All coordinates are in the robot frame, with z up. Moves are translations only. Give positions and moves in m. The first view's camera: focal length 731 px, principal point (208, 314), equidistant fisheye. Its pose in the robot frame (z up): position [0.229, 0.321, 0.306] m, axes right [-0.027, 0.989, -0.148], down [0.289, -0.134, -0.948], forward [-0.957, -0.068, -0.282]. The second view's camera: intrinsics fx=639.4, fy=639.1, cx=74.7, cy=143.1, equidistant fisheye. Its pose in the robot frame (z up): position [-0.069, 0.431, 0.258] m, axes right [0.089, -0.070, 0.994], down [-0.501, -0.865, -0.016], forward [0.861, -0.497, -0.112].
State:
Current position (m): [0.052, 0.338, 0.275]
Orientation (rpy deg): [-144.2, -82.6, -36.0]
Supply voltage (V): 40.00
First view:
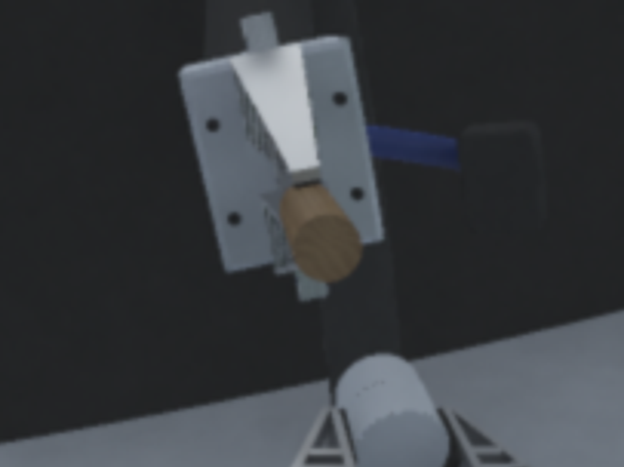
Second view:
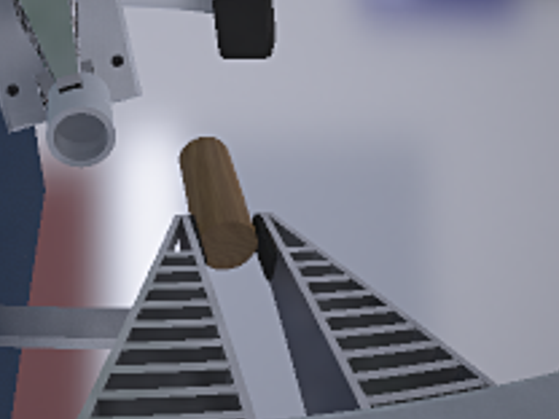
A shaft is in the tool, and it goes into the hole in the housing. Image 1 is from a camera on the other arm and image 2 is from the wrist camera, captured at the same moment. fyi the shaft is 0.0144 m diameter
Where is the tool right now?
[0.052, 0.338, 0.275]
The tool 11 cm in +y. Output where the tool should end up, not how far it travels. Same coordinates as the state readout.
[0.052, 0.448, 0.275]
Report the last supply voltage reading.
40.00 V
